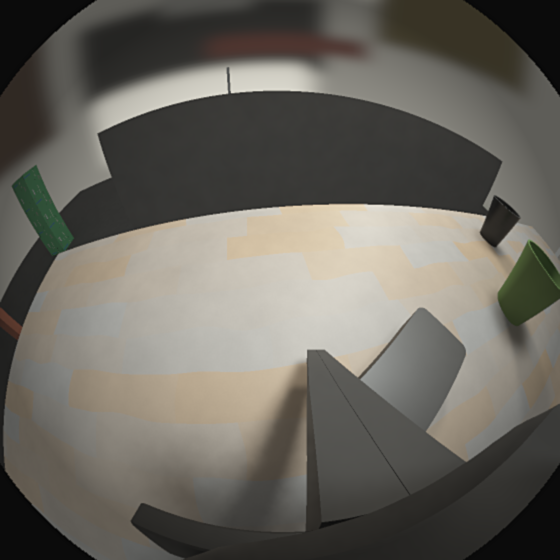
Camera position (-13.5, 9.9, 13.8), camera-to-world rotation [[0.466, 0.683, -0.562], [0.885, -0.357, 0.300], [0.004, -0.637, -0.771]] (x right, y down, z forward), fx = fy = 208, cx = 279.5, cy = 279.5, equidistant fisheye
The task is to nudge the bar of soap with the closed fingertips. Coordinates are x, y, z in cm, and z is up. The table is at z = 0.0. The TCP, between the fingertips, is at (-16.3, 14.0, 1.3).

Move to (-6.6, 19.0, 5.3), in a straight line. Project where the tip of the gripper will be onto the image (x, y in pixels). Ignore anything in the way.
(489, 408)

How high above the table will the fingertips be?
5.3 cm

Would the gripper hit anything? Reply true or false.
true
